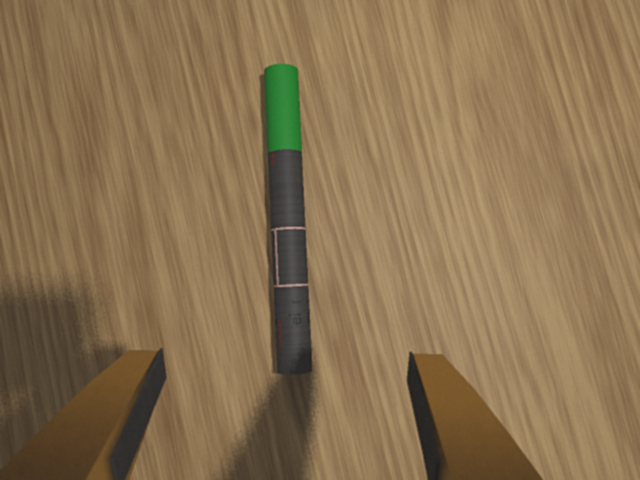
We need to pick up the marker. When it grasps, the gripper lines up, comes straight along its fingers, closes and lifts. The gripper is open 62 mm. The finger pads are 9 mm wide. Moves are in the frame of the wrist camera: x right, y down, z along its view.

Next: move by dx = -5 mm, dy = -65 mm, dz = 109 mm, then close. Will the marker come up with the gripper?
Yes.
